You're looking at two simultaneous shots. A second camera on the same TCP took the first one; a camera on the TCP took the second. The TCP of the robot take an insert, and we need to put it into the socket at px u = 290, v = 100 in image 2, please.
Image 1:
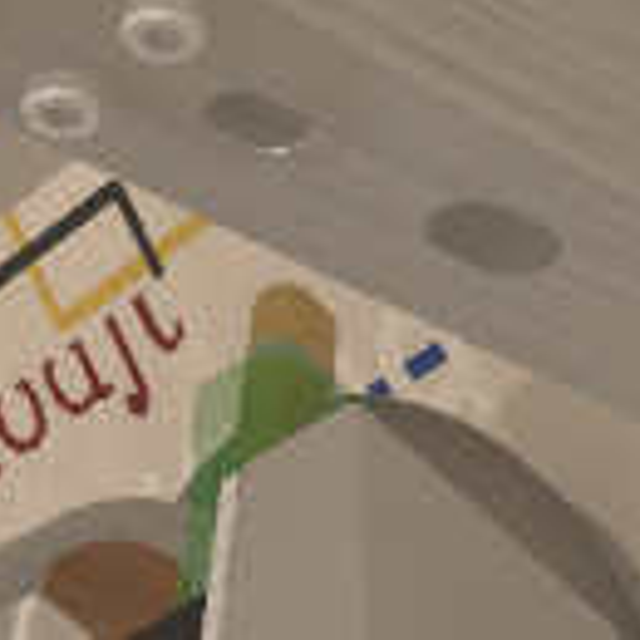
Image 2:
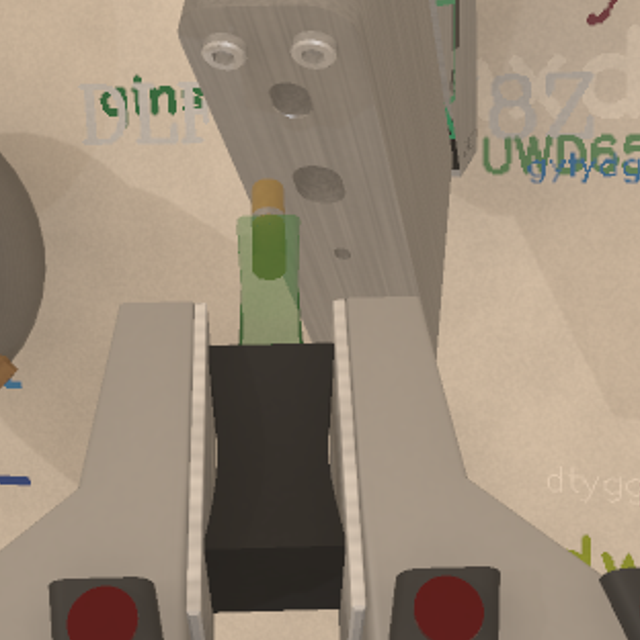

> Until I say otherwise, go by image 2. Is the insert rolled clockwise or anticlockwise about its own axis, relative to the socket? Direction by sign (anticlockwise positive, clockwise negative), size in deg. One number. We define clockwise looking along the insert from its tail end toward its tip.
-11.1
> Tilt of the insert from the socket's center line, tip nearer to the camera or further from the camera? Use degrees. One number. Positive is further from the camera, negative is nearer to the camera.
10.3
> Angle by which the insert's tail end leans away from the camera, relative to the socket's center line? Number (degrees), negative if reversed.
-10.3
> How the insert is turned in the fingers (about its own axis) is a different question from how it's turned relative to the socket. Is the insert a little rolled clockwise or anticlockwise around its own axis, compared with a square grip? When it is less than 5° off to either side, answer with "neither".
neither
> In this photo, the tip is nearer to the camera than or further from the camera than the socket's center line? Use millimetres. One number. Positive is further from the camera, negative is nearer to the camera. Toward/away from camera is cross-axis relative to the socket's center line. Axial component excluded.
5.5
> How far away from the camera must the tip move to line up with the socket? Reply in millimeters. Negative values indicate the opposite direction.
-5.5
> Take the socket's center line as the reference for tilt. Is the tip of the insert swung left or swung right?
It's swung left.
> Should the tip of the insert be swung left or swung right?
It should be swung right.
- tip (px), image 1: (295, 314)
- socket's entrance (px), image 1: (256, 122)
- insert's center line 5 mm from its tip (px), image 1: (286, 396)
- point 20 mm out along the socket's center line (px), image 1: (205, 515)
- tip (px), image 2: (267, 193)
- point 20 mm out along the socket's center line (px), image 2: (259, 288)
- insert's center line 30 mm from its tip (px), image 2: (273, 481)
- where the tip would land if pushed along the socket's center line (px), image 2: (278, 130)
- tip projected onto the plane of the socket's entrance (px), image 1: (310, 182)
